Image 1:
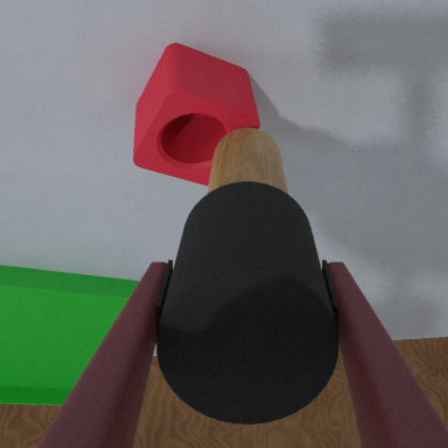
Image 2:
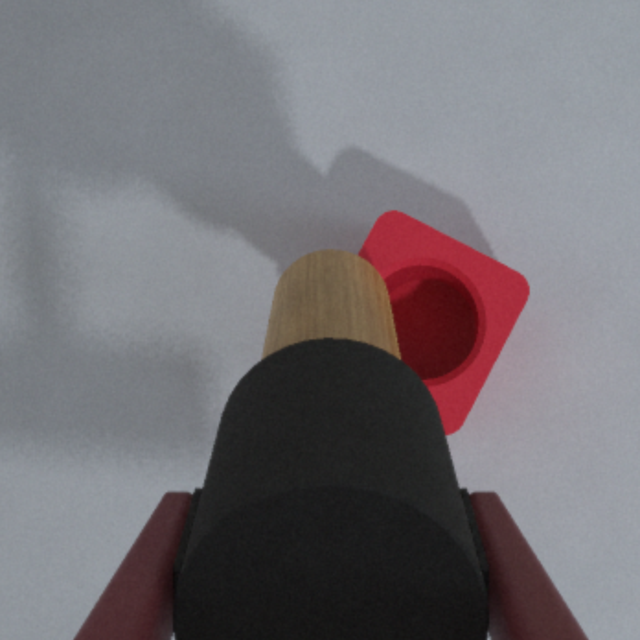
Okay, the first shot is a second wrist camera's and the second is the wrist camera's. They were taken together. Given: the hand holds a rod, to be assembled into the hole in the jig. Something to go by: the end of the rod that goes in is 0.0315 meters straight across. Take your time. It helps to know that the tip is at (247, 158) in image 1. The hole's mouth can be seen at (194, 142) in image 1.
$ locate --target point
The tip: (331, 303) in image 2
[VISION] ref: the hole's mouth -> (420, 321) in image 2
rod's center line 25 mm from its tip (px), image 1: (247, 178)
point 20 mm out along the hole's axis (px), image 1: (197, 172)
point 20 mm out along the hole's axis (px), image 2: (418, 316)
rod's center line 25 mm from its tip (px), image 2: (331, 337)
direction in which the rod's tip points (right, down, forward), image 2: [0.00, -0.23, 0.97]
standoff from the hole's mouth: 9.7 mm
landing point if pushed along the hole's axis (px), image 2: (335, 306)
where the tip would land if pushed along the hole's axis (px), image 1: (244, 144)
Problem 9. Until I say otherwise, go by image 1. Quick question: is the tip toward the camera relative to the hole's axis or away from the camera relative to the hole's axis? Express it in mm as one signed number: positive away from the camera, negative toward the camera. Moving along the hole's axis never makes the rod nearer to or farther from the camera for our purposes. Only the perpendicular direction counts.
+6.2
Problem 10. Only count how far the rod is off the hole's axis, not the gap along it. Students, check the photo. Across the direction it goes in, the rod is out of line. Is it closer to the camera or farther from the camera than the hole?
Farther
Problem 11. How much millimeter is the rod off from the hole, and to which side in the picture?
23.5 mm to the right
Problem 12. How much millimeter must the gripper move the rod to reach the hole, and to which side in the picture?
23.5 mm to the left
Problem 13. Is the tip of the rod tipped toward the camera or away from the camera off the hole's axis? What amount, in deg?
25 degrees away
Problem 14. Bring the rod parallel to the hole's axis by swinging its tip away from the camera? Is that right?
no
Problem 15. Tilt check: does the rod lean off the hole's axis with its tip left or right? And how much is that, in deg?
5 degrees right
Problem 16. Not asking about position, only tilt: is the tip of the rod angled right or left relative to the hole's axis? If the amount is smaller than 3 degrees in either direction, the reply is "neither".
right
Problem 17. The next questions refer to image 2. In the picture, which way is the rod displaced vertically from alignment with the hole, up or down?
Up
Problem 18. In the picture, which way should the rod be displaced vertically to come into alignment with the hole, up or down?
Down
